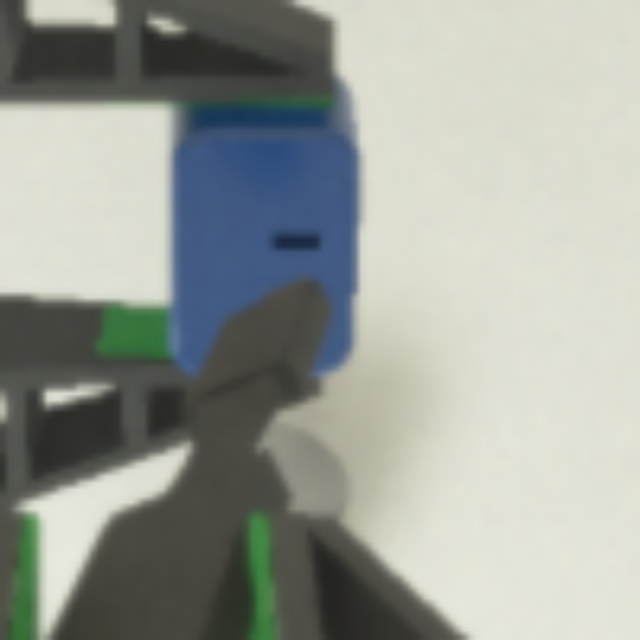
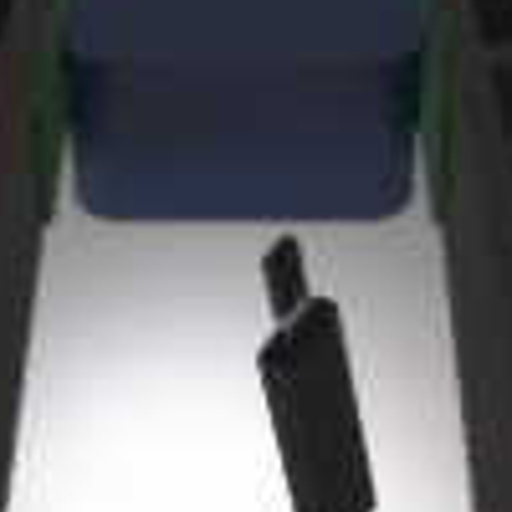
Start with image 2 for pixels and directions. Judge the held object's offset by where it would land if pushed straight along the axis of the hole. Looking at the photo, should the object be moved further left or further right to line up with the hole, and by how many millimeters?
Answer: Further left, 0.8 mm

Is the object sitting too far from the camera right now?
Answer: No

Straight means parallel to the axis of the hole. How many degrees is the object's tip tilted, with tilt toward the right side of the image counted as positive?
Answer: -11°

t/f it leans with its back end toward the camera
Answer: true
